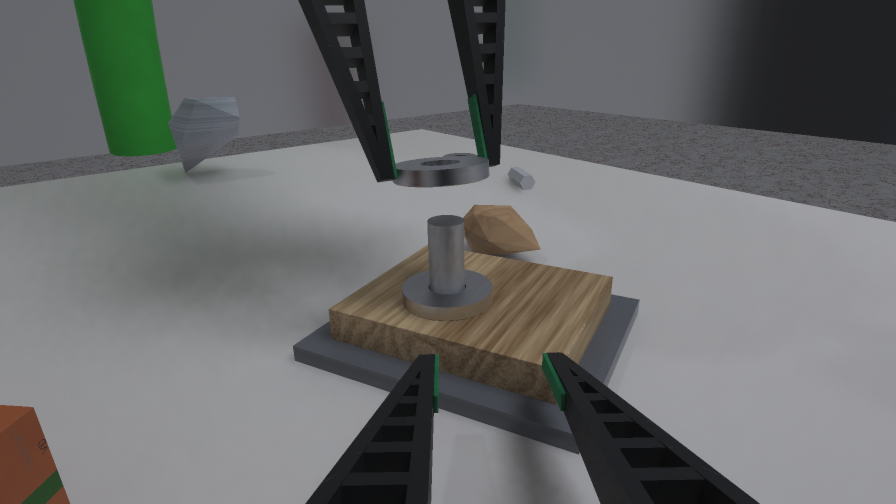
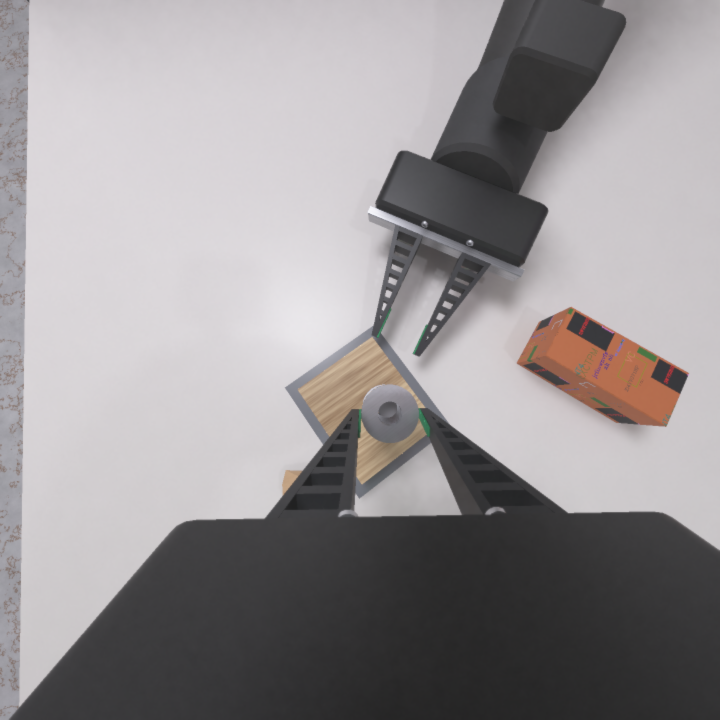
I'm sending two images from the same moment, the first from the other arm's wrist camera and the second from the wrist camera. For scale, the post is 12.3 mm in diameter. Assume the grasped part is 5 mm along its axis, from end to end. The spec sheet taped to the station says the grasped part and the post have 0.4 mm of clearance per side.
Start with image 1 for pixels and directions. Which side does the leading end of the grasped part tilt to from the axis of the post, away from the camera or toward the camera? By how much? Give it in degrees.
toward, 5°
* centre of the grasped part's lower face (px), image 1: (441, 178)
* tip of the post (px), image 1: (445, 220)
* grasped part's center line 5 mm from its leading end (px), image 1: (440, 163)
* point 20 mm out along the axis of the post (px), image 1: (444, 160)
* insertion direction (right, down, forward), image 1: [0.02, 0.93, 0.37]
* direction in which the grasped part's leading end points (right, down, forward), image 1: [0.06, 0.95, 0.29]
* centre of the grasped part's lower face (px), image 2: (389, 412)
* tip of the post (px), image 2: (387, 407)
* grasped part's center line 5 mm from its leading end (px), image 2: (390, 413)
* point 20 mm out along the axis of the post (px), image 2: (390, 408)
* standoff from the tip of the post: 13.7 mm
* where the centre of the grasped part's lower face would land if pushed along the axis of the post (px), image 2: (387, 411)
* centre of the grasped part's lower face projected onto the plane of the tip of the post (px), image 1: (442, 218)
